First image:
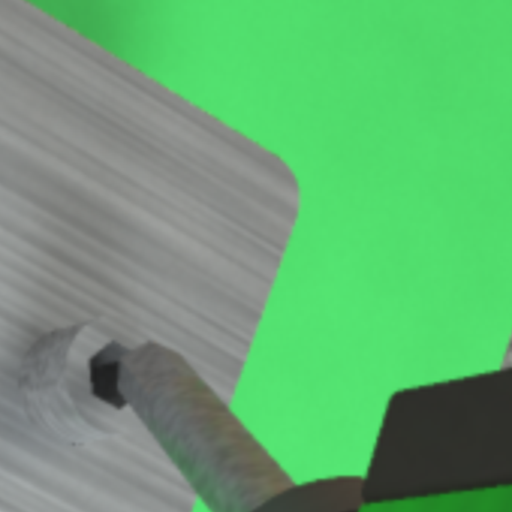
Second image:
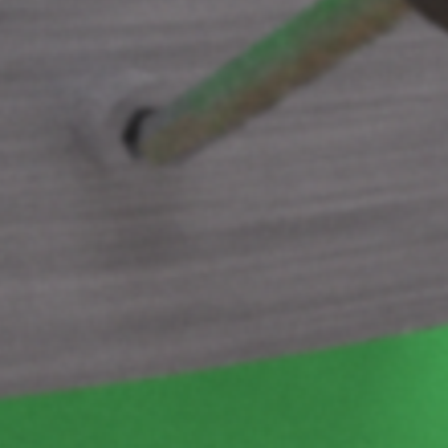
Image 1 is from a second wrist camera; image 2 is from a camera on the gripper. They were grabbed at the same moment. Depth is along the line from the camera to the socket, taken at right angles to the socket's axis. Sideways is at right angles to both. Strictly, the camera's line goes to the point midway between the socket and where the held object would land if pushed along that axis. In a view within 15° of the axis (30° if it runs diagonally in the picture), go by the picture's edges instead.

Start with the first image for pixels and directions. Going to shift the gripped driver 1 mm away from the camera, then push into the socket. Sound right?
Not yet. That move goes the wrong way. Swing the gripped driver's back end 22.2° up in the image and 27.6° away from the camera, pivoting on its tip. Twist it 2.5° clockwise, as seen from its back end. Move the gripped driver 1 mm towards the camera. Then push it straight in.
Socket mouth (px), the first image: (116, 374)
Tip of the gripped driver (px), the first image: (147, 370)
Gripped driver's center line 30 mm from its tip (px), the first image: (256, 502)
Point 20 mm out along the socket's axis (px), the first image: (276, 333)
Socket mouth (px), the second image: (147, 133)
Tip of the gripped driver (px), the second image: (159, 143)
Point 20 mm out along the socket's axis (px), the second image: (252, 188)
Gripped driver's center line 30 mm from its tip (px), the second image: (342, 23)
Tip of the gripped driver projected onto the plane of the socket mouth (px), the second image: (142, 134)
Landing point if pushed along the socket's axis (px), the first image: (121, 376)
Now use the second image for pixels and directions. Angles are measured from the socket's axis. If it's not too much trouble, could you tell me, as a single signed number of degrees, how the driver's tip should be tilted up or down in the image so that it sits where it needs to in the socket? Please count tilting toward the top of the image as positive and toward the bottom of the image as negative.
+32.9°
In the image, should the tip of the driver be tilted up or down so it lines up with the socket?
up
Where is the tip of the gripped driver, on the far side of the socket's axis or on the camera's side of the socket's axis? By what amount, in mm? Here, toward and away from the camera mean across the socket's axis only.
0 mm
